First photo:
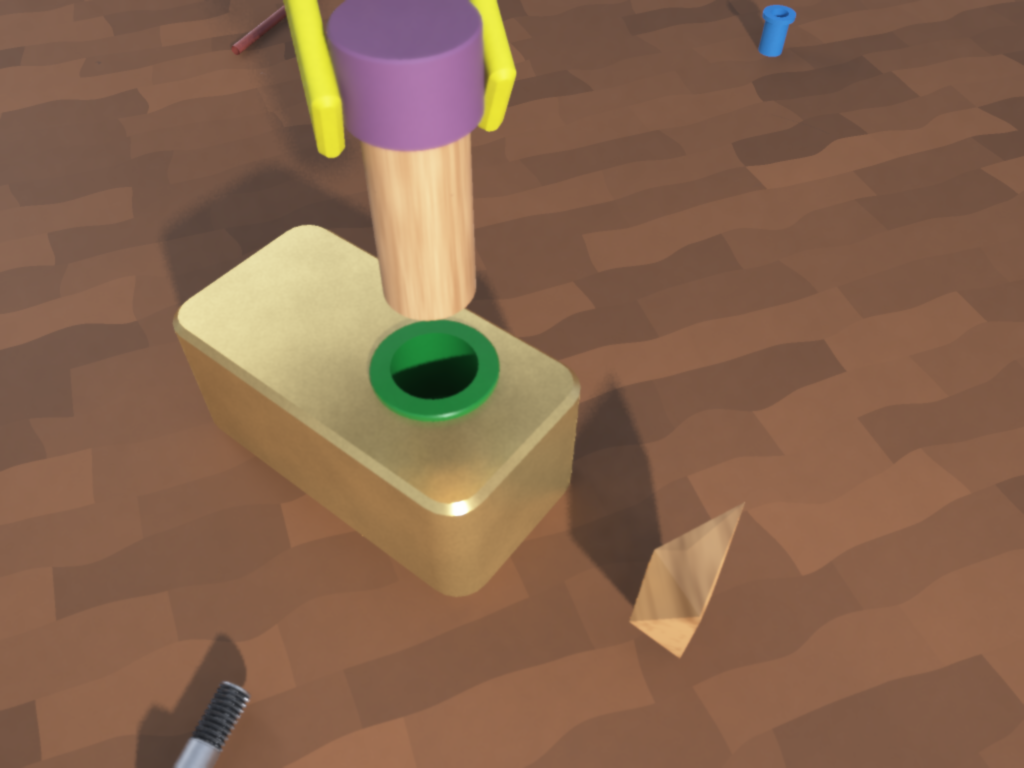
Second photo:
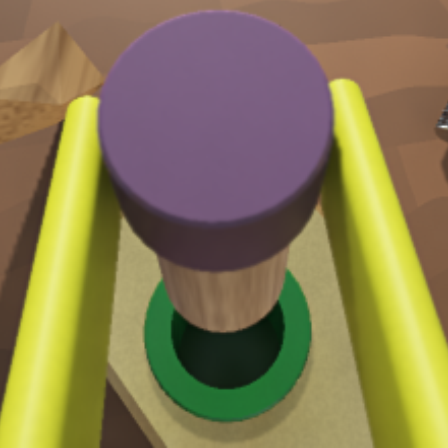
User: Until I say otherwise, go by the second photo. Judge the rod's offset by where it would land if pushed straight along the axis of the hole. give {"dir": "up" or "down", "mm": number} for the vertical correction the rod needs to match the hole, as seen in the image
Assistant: {"dir": "down", "mm": 3.0}
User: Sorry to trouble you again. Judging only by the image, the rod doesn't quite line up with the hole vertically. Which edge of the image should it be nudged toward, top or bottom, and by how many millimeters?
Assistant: Bottom, 3.0 mm
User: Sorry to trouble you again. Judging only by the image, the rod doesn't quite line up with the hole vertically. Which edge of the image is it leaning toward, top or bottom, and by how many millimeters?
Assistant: Top, 3.0 mm
